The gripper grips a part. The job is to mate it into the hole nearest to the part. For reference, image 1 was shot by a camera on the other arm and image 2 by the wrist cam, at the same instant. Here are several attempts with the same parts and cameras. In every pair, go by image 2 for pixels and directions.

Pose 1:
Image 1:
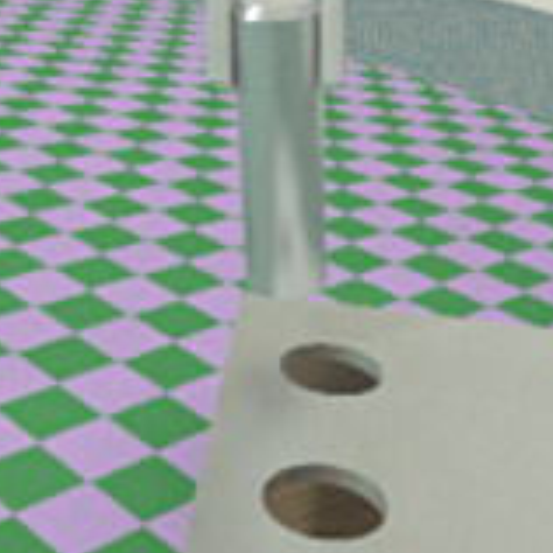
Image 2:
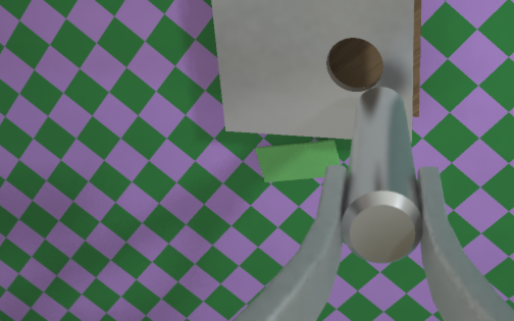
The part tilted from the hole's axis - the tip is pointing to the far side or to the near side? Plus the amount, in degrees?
far side, 5.8 deg
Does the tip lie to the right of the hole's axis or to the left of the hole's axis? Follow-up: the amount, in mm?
right, 15.2 mm
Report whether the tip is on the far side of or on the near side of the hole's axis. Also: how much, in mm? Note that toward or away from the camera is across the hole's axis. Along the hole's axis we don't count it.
far side, 6.8 mm
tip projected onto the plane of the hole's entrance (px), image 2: [384, 93]

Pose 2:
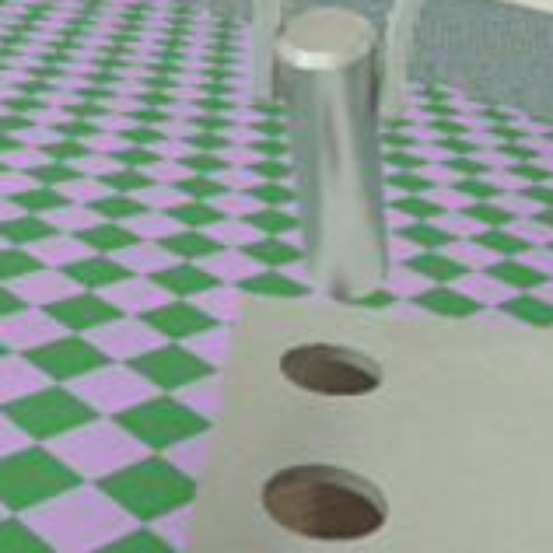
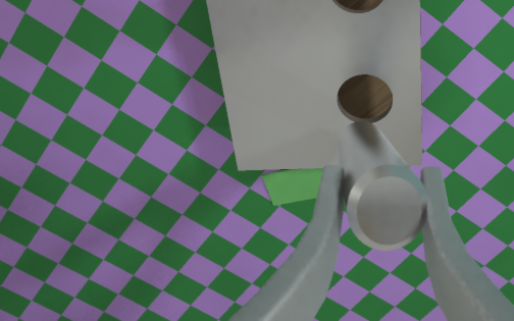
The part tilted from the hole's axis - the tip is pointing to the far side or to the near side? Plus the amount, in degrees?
far side, 25.0 deg
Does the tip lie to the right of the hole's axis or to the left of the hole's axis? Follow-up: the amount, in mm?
0.0 mm
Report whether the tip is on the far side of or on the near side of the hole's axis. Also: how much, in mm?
far side, 8.1 mm
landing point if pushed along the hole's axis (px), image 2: [363, 116]

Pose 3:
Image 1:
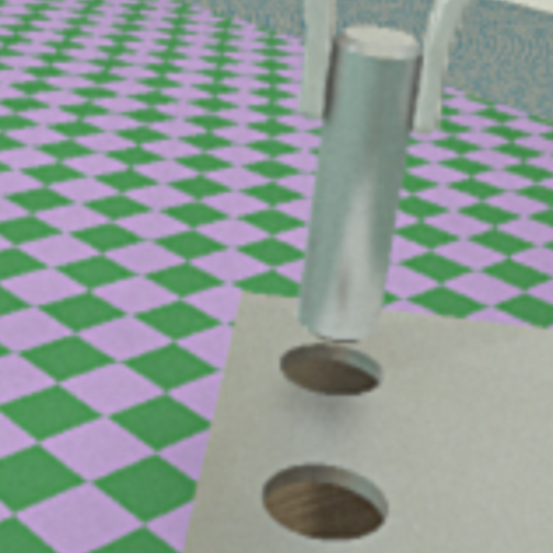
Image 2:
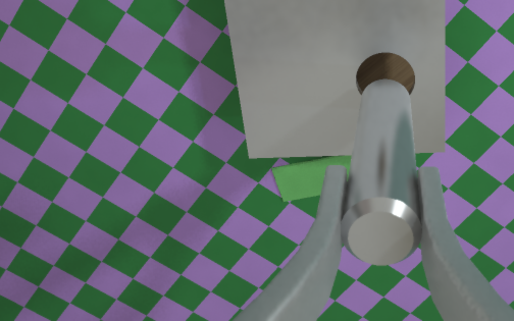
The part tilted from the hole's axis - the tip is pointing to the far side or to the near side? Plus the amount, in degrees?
far side, 1.4 deg
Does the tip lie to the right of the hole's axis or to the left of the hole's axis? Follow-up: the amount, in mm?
right, 0.1 mm
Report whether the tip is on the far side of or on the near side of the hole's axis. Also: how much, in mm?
far side, 4.0 mm
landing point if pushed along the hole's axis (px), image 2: [385, 89]

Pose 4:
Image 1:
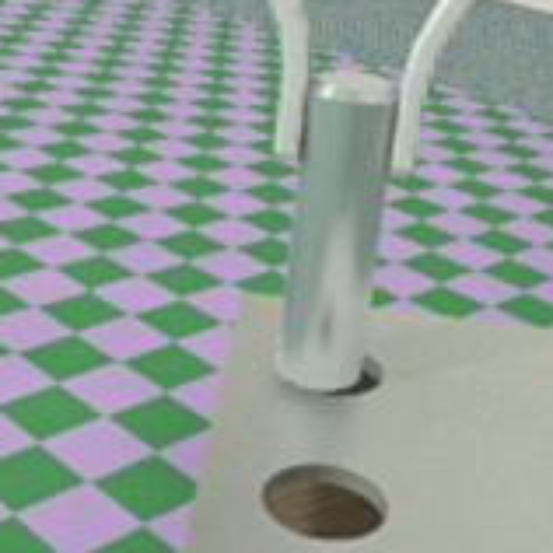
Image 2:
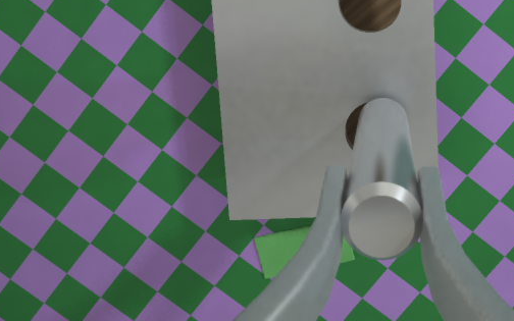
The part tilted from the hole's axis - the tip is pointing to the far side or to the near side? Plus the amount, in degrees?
0.0 deg
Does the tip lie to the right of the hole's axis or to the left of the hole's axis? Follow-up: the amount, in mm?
right, 2.6 mm
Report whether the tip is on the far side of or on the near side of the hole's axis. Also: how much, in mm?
near side, 4.5 mm
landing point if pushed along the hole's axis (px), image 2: [383, 119]
